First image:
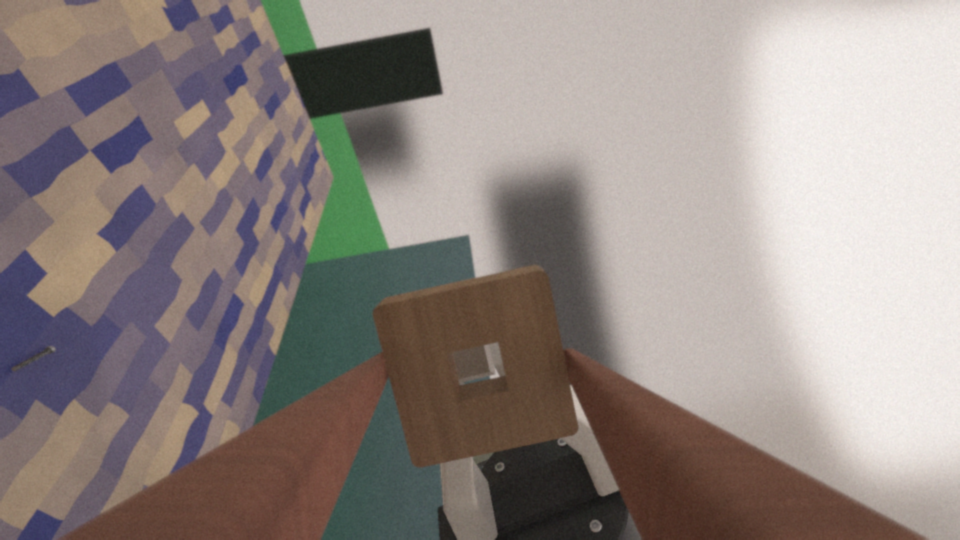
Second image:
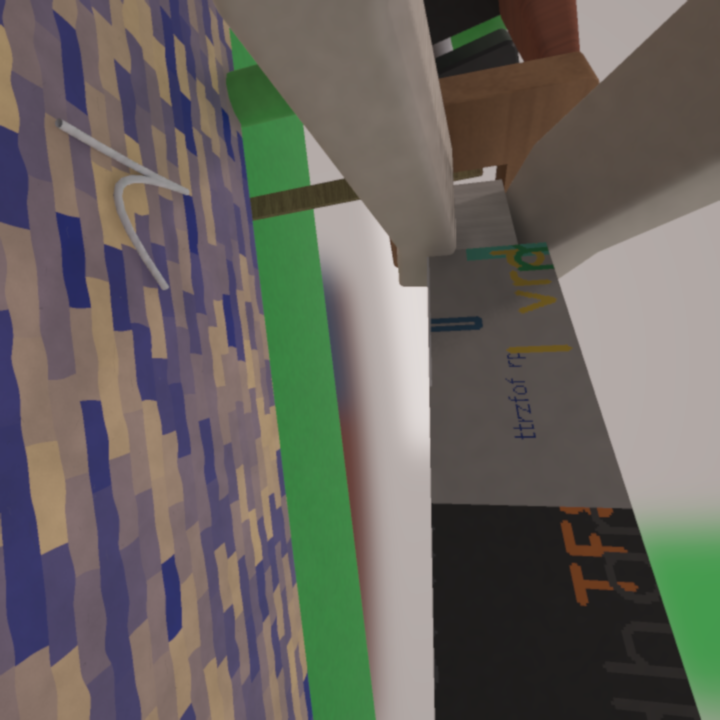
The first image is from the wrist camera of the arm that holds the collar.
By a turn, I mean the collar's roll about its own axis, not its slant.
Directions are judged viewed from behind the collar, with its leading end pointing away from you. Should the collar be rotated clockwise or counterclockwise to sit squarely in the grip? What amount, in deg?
clockwise, 12°
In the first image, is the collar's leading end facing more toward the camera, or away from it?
away
